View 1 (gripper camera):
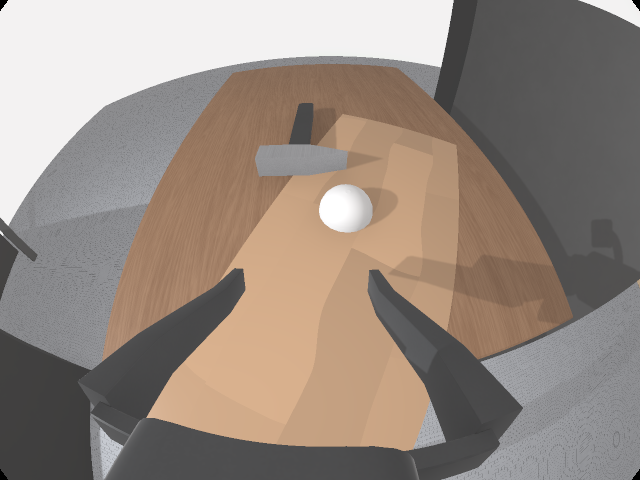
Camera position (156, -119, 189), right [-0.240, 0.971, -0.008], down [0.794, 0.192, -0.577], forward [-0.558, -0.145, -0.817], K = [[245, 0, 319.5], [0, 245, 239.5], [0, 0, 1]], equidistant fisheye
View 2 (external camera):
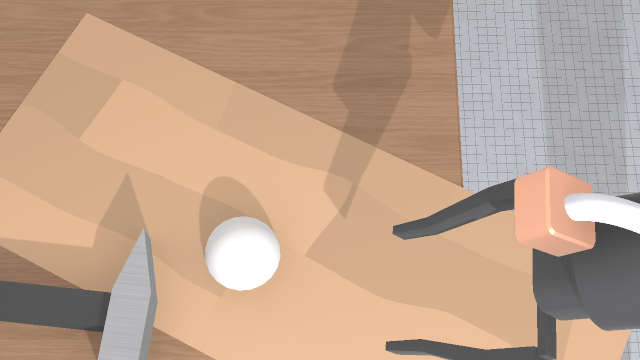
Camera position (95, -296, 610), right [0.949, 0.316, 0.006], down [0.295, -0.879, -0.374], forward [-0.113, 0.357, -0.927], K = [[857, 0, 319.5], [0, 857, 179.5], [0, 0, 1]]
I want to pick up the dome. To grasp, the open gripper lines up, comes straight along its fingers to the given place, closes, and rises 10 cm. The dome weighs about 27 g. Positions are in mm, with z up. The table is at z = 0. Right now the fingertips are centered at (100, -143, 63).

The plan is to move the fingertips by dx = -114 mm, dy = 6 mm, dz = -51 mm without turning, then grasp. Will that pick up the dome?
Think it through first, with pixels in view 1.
Open fingertips: (309, 203) and (380, 204)
Their height above the table: 12 mm
Way in: clear.
The fingers overlap it by 20 mm from their tips.
Width at the pads: 52 mm
Once gripped, the pads press on it about 15° from head-on.
Weight: about 27 g
Center of mass: (346, 204)
The pads can hold that.
Answer: Yes

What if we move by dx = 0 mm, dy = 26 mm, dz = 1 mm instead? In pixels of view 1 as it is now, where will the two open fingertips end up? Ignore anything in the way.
(285, 289) and (412, 288)

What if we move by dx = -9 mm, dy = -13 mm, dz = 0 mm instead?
(230, 261) and (348, 263)
